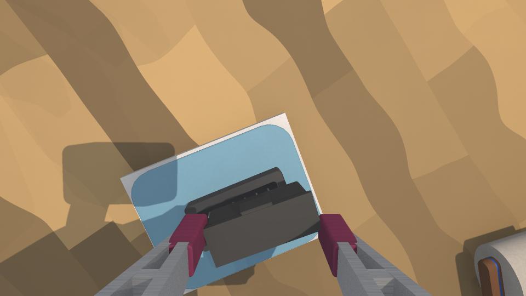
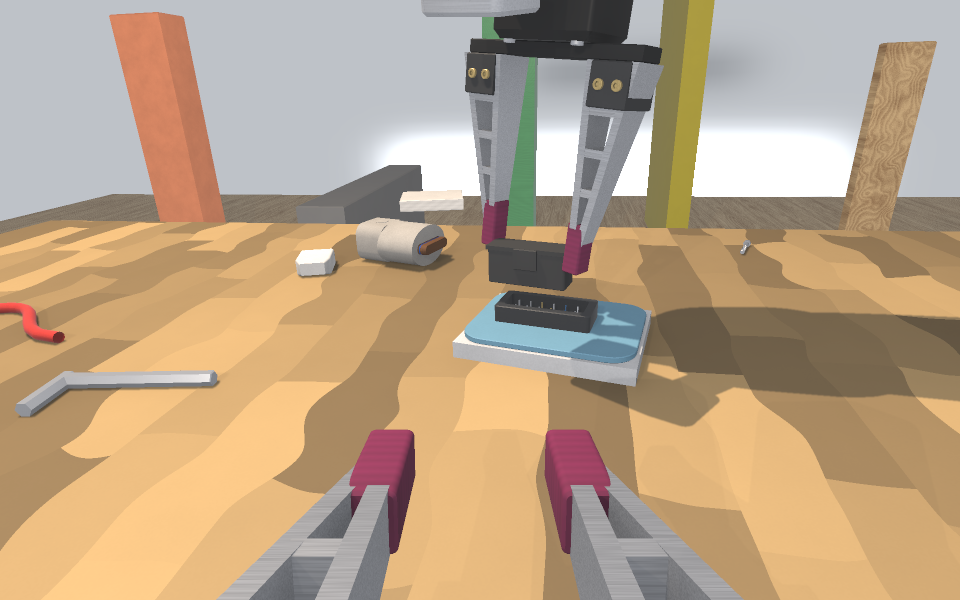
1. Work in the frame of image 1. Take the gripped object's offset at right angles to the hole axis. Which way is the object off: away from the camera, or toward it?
toward

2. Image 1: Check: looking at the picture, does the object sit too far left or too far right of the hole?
Too far right

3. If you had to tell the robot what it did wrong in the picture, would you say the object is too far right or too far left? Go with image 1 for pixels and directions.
I'd say it's too far right.

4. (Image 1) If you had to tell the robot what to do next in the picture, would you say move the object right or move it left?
I'd say move it left.

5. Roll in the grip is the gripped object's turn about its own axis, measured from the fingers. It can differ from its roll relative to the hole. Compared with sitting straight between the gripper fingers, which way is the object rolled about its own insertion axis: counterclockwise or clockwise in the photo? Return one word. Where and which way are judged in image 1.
counterclockwise

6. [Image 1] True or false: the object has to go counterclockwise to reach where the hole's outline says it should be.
True.

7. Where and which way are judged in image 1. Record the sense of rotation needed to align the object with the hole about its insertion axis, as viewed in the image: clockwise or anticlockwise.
anticlockwise
